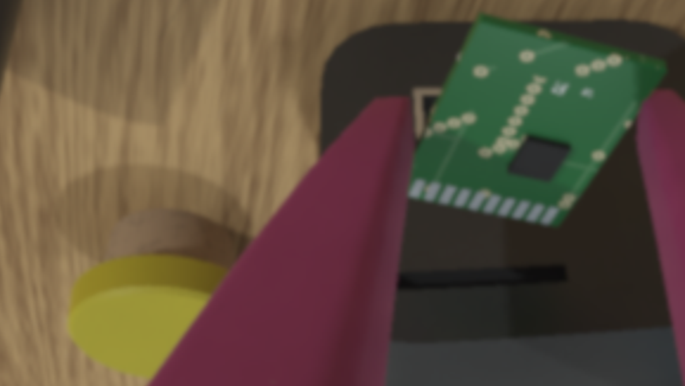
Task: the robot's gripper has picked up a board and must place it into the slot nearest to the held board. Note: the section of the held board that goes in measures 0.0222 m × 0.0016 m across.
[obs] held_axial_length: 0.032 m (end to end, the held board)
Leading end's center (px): (478, 206)
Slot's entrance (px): (481, 277)
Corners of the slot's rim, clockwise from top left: (393, 272), (565, 263), (568, 281), (395, 290)
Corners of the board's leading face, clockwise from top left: (396, 184), (556, 217), (557, 227), (395, 194)
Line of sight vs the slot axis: 31 deg
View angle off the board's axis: 40 deg
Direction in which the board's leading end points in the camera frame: [-0.41, 0.61, 0.68]
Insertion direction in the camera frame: [-0.15, 0.62, 0.77]
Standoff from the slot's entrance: 9.5 mm
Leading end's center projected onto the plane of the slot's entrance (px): (473, 245)
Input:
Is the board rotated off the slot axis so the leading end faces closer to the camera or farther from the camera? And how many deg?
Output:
4 deg closer
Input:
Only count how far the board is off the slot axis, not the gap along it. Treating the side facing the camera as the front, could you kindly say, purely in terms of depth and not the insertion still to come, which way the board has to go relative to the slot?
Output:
Toward the front
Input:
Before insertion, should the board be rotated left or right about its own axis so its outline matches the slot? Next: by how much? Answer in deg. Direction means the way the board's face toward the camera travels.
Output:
5 deg right
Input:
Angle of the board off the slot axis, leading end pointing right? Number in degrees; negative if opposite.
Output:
-15
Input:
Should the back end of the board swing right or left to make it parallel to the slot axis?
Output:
Left
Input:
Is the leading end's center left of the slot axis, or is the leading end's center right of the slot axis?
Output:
Left
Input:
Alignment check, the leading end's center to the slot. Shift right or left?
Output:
Right
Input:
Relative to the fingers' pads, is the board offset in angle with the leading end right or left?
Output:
Left
